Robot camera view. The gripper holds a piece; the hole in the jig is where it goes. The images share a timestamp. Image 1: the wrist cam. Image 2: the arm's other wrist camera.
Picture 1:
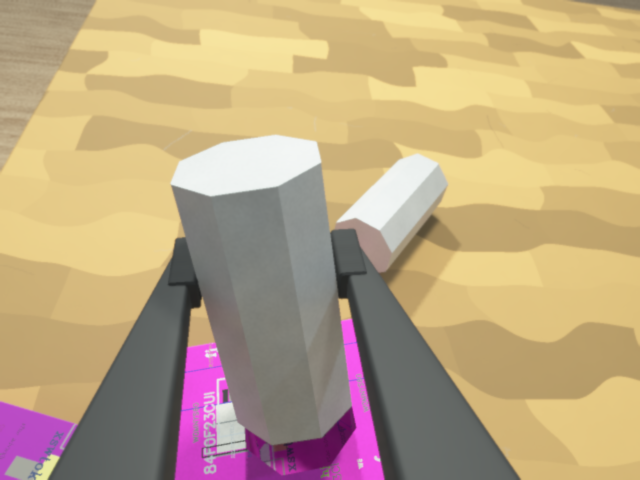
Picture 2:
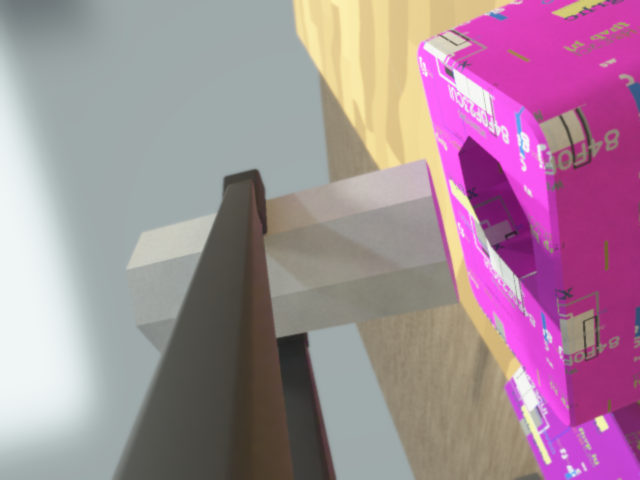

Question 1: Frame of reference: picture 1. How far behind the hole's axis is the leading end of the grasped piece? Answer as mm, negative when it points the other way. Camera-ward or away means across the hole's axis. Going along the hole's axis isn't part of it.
0

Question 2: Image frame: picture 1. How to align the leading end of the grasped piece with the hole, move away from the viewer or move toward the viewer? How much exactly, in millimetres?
0 mm

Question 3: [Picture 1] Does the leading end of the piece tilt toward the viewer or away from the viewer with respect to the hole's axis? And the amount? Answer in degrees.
toward, 17 degrees

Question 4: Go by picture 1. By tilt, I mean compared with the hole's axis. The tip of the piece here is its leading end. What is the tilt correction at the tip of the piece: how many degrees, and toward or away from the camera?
17° away from the camera
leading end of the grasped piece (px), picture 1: [293, 396]
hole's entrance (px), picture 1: [298, 416]
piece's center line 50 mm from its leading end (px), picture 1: [264, 249]
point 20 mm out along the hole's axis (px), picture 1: [291, 384]
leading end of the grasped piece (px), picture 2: [443, 231]
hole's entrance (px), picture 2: [494, 209]
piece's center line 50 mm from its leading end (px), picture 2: [246, 275]
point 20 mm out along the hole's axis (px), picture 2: [414, 243]
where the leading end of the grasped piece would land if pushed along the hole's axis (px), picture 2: [494, 209]
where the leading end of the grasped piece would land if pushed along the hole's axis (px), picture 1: [298, 416]

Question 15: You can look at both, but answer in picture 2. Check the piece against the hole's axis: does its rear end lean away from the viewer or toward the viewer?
away

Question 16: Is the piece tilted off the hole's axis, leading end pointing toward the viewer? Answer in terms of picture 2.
yes

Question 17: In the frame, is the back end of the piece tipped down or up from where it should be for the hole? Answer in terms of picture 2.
up
